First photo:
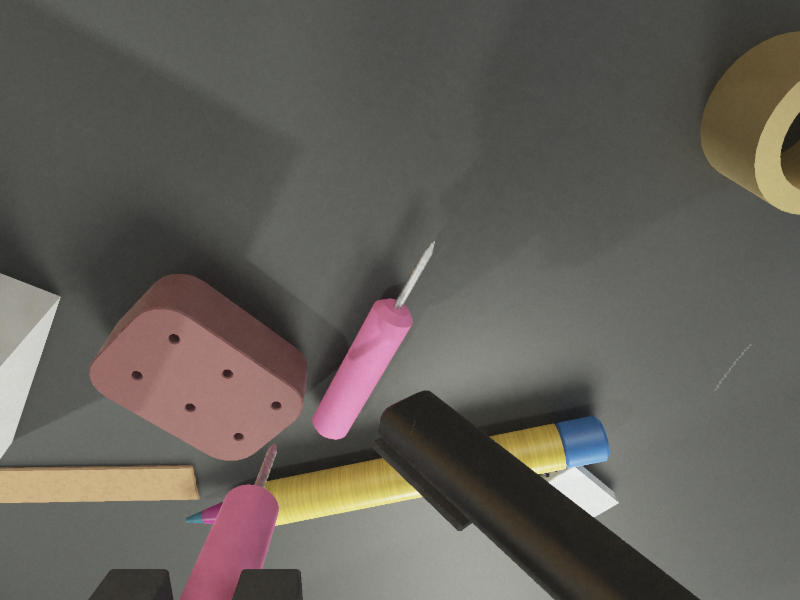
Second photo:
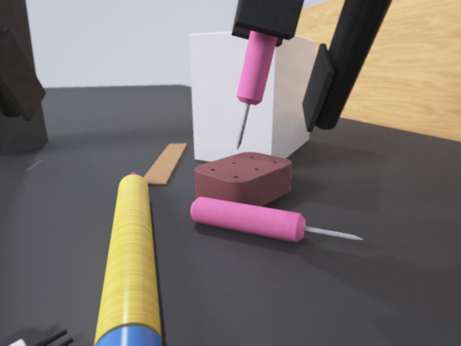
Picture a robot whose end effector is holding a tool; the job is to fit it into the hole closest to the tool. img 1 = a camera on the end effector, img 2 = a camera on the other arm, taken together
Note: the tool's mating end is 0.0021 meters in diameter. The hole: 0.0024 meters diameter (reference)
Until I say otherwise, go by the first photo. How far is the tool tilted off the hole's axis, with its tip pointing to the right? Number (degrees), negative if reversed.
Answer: 7

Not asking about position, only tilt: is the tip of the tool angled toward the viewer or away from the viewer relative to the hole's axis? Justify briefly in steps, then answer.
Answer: If it were straight, the tool would be seen about 47° from end-on
It's seen about 36° from end-on
Its rear end leans 47 - 36 = 11° toward the viewer, so its tip points away from the viewer
Final answer: away
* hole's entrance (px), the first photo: (276, 405)
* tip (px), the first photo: (275, 443)
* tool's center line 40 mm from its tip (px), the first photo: (222, 586)
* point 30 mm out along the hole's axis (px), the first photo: (257, 509)
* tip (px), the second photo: (237, 150)
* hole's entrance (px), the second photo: (236, 176)
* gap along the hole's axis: 12.4 mm
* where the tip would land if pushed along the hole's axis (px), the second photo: (237, 177)
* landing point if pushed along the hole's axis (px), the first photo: (281, 405)

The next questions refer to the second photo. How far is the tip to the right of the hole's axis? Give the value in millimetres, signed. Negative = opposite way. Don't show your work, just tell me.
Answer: 0.1
